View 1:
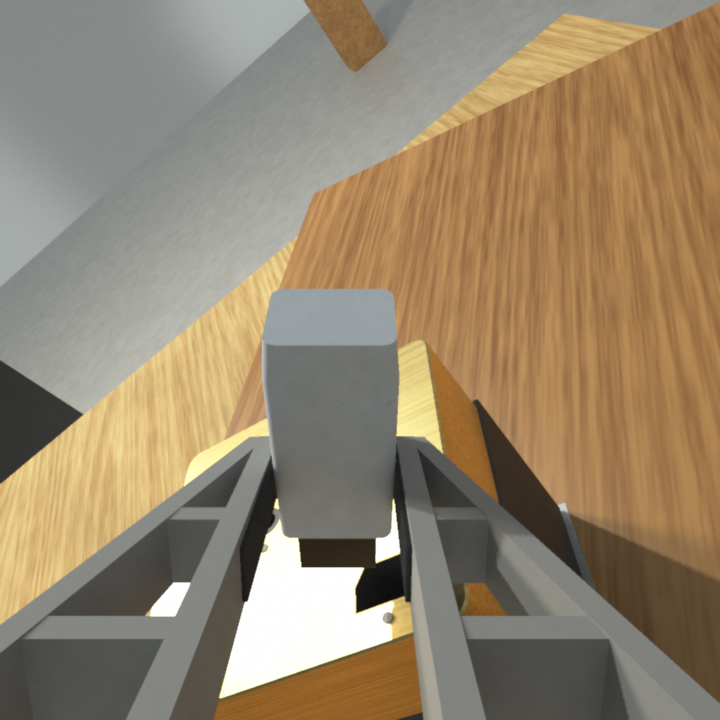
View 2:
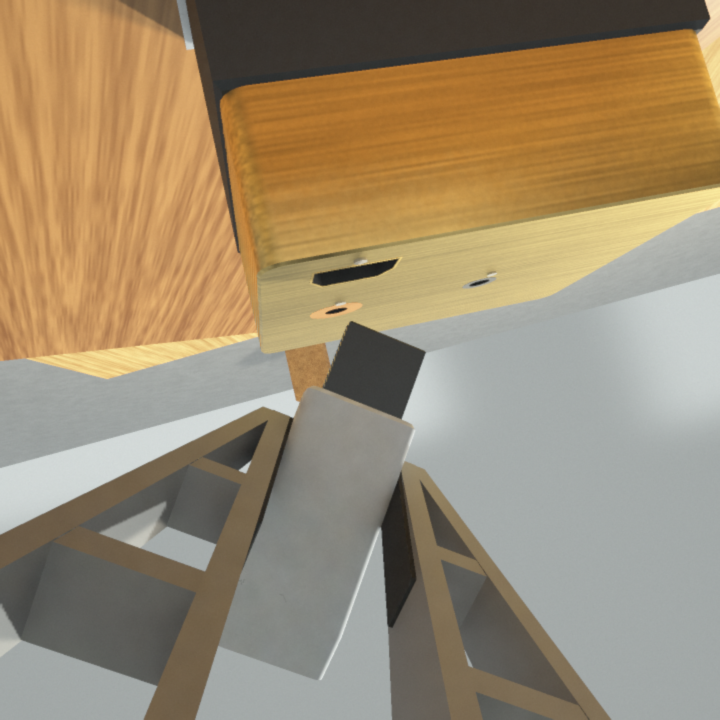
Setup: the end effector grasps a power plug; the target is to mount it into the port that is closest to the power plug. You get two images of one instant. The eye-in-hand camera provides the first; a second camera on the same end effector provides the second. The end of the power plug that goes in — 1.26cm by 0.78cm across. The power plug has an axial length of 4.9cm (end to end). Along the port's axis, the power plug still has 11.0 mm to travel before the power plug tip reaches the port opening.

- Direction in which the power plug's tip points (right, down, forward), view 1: [0.00, 0.78, 0.62]
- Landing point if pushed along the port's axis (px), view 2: (367, 273)
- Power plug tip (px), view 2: (383, 339)
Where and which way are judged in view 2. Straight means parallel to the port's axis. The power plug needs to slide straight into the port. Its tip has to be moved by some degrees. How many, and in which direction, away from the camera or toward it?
7.3 degrees, toward the camera.
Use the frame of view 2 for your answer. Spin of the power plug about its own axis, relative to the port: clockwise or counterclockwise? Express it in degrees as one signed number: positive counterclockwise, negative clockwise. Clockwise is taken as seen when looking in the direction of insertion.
-0.8
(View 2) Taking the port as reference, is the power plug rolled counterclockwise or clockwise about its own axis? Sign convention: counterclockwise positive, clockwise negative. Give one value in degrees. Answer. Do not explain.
-0.8
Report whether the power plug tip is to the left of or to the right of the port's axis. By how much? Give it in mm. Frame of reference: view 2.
2.2 mm right
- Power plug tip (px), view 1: (338, 548)
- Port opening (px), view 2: (353, 273)
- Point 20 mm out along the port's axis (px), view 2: (382, 397)
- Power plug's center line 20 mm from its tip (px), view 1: (336, 470)
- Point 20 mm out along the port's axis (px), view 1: (319, 524)
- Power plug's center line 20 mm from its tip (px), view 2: (338, 459)
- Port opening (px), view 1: (386, 580)
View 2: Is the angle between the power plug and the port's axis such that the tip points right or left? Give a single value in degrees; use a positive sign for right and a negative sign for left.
33.2
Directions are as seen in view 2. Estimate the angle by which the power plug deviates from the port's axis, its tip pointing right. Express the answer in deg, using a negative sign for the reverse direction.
33.2
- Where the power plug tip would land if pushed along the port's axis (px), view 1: (373, 577)
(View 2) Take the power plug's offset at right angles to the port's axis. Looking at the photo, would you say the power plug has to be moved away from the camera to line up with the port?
No
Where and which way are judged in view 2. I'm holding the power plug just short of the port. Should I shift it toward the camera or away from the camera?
I should shift it toward the camera.
